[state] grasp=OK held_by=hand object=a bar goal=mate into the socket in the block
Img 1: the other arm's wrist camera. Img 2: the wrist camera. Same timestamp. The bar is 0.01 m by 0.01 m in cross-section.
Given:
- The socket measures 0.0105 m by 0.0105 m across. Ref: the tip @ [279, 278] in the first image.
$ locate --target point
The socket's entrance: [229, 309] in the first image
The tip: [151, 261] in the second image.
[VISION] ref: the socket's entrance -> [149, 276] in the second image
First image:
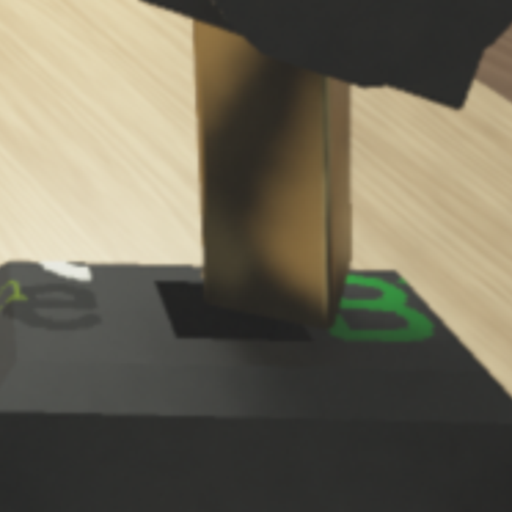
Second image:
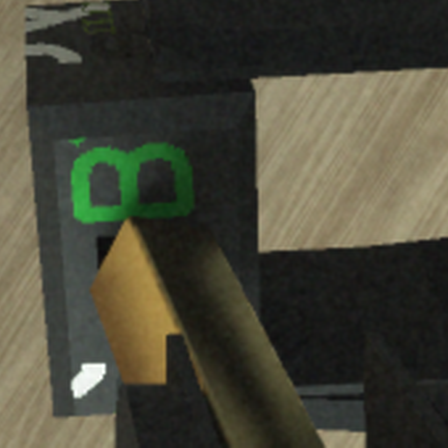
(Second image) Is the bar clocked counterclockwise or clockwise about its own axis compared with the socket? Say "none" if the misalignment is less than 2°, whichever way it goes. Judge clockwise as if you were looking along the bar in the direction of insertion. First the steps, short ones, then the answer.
Across its tip, its midline runs from [107, 254] to [193, 268]
Matched to the socket, that would run from [103, 272] to [198, 250]
So it's rolled about 27° clockwise
Answer: clockwise
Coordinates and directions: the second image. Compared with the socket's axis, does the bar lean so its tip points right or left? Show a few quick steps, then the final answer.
Tip at [151, 261]
10 mm back along its center line: [187, 343]
If it were straight, that would be at [164, 337]
The difference has a component of 21.5 px right
At about 10.98 px/mm, that's 21.5 / 10.98 = 2.0 mm
Its back end leans asin(2.0 / 10) = 12° that way, so its tip points left
Answer: left
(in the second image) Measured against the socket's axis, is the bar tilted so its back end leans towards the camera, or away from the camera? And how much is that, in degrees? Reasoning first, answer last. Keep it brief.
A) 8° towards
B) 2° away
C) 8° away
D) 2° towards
Tip at [151, 261]
10 mm back along its center line: [187, 343]
If it were straight, that would be at [164, 337]
The difference has a component of 12.2 px away from the camera
At about 8.97 px/mm, that's 12.2 / 8.97 = 1.4 mm
Its back end leans asin(1.4 / 10) = 8° that way, so its tip points towards the camera
Answer: C
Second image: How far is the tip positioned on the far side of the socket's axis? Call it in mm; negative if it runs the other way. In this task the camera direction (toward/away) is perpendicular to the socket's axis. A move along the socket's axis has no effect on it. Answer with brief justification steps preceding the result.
The second image: tip at [151, 261], socket at [149, 276]
The first image: tip at [279, 278], socket at [229, 309]
Let g be the gap along the axis, d the offset away from the second image's camera, and s the offset to the right in the second image
s ≈ 0.4 mm
In the second image it looks -1.3 mm out along the axis: 0.65 g + 0.76 d = -1.3
In the first image it looks 2.8 mm out along the axis: 0.92 g - 0.13 d - 0.37 s = 2.8
Solving: g = 2.6 mm, d = -4.0 mm
Answer: -4.0
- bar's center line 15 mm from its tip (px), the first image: [275, 108]
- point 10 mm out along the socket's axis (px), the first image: [233, 186]
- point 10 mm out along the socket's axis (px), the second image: [162, 350]
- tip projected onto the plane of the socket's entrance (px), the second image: [148, 244]
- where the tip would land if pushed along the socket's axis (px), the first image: [278, 310]
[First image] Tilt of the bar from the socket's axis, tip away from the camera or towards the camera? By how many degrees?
away, 13°
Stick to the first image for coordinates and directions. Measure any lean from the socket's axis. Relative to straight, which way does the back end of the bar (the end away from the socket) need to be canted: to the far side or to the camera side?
Far side
